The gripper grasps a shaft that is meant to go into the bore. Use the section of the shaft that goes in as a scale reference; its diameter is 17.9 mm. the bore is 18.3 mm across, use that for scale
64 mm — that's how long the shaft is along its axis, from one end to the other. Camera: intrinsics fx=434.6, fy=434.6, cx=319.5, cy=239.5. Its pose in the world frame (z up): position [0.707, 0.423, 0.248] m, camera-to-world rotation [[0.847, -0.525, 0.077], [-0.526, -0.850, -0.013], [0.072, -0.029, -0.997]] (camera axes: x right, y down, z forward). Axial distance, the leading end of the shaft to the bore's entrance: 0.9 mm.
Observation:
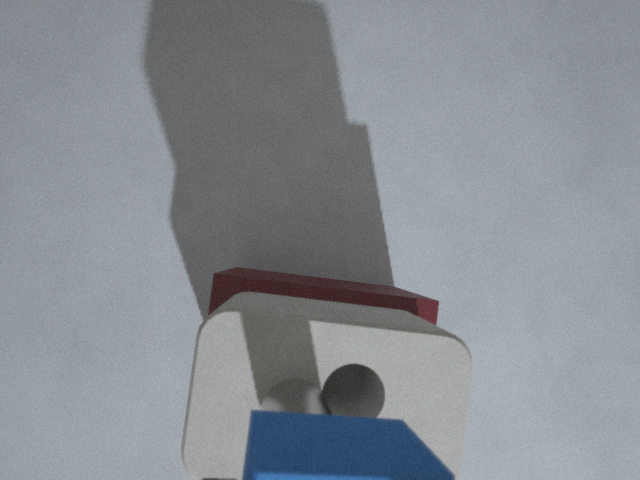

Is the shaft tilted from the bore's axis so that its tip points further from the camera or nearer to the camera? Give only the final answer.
nearer
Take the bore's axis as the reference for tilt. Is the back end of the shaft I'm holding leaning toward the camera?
No.
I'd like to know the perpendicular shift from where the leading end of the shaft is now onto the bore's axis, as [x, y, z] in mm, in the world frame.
[16.2, -6.7, 0.0]
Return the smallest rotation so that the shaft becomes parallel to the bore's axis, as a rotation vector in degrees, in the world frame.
[-3, -5, 0]
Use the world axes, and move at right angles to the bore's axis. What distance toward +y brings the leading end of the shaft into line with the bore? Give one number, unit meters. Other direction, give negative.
-0.0067
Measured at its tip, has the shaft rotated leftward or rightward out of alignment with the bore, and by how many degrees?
Leftward, 6°
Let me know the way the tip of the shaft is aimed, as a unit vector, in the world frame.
[-0.09, 0.06, -0.99]
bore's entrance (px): (353, 395)
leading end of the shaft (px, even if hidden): (292, 408)
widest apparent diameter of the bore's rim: 65 px
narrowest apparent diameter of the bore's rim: 63 px
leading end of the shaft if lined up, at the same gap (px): (354, 396)
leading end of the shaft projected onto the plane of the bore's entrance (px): (292, 407)
